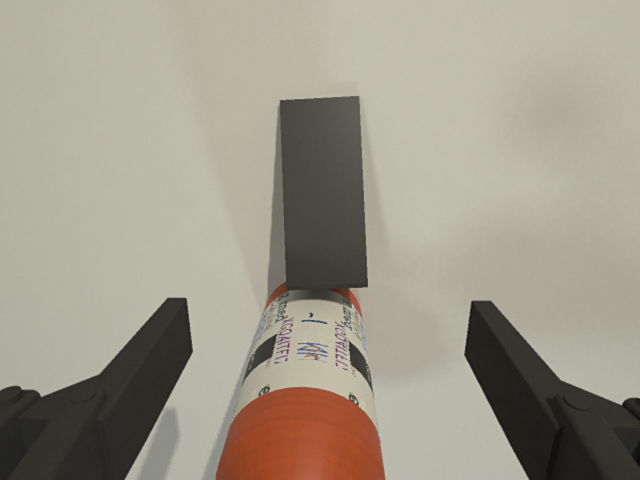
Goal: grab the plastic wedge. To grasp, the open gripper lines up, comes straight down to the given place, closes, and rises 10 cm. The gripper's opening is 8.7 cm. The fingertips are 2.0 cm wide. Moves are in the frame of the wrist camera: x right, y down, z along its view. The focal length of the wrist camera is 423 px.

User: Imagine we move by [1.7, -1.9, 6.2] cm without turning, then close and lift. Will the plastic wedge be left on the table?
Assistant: No.

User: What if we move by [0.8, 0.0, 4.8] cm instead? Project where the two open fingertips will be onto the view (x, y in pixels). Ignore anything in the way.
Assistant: [243, 303] and [448, 305]

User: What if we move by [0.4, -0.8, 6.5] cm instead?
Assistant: [240, 280] and [426, 281]

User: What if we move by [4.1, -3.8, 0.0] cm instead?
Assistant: [318, 205] and [597, 206]

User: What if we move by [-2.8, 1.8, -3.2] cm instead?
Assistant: [30, 427] and [395, 433]
